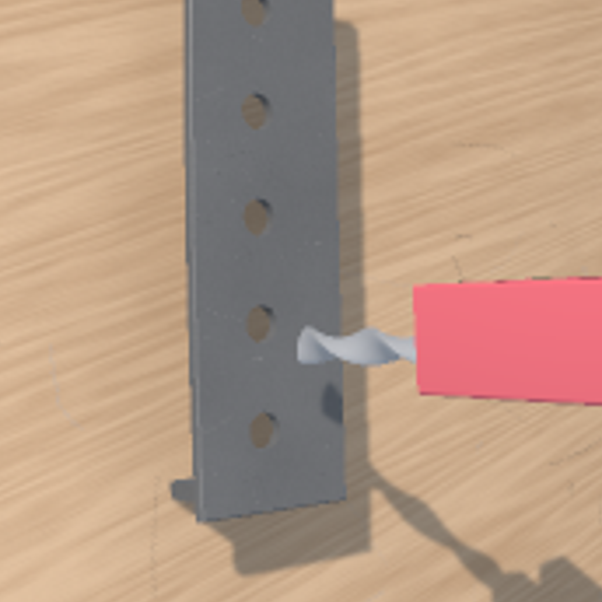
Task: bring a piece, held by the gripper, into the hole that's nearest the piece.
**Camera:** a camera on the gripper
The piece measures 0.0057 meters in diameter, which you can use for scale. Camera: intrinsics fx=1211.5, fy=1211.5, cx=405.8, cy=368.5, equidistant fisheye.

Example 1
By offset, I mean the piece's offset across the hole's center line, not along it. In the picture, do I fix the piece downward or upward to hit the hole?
Fix it upward in the picture.
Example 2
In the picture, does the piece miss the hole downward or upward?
It misses downward in the picture.
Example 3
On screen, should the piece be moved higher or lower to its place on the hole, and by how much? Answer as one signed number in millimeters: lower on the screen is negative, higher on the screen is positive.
+3.3 mm
